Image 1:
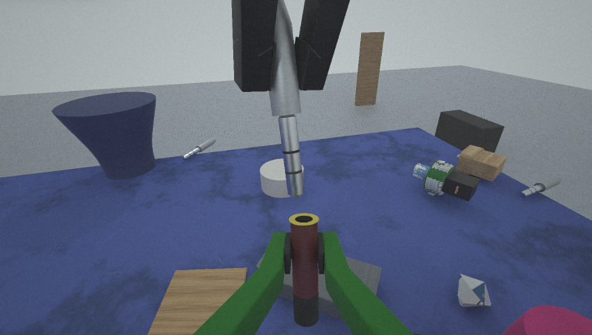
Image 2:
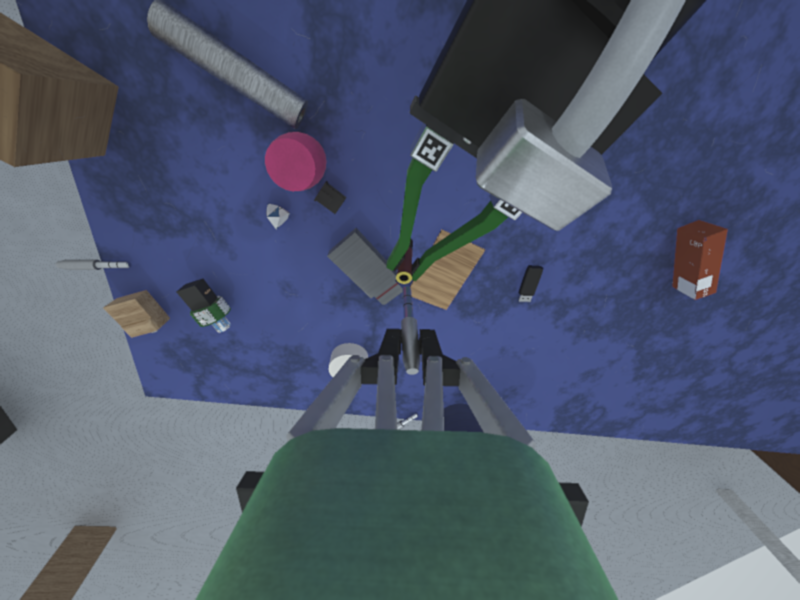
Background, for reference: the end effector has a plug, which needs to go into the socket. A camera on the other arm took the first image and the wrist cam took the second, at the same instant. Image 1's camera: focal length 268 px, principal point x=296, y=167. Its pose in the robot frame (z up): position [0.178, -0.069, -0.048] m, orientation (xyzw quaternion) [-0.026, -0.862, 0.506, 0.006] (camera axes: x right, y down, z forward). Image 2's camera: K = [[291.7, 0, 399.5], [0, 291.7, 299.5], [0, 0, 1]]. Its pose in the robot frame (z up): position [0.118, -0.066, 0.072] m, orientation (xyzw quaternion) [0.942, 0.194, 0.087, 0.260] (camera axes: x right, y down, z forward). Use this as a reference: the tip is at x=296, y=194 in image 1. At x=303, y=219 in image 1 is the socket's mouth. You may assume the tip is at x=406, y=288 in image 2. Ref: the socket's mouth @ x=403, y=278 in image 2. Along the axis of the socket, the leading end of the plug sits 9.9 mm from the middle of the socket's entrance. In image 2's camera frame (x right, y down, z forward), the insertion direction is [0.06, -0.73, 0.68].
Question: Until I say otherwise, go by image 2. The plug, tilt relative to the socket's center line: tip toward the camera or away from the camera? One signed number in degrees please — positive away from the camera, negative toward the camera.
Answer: 0
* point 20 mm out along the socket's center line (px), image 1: x=302, y=168
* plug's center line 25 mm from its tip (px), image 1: x=288, y=128

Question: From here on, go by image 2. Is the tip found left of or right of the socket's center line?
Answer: right

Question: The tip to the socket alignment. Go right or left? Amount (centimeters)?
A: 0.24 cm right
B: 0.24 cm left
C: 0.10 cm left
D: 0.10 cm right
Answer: B
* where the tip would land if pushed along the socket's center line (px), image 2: x=407, y=279

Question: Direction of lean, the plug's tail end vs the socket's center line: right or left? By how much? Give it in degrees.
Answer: 5° right

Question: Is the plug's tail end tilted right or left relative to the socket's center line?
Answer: right
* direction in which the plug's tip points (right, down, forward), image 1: [0.11, 0.96, 0.26]
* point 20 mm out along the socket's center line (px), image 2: x=402, y=298
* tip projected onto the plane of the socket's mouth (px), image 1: x=297, y=219

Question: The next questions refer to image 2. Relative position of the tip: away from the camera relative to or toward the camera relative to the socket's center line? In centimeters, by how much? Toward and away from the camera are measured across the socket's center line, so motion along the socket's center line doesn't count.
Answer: 0.08 cm away
